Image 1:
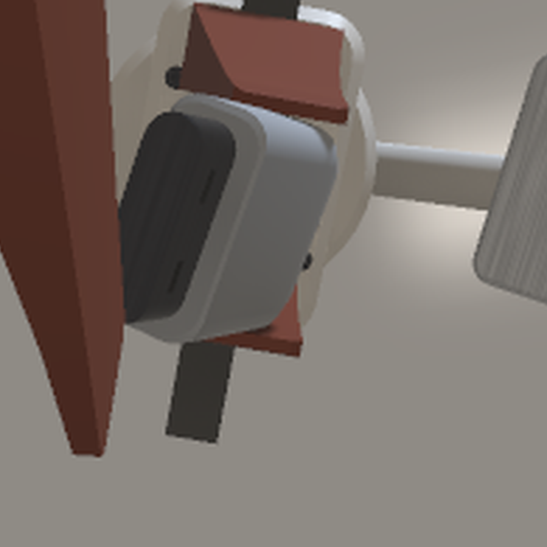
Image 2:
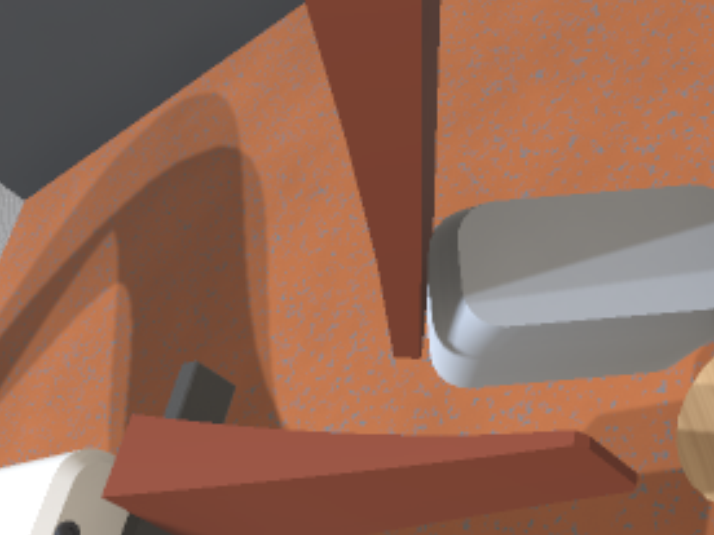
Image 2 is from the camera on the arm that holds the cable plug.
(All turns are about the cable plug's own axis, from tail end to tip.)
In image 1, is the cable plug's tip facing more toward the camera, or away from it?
Toward
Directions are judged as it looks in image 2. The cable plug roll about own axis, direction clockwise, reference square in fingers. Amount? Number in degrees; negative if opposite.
-10
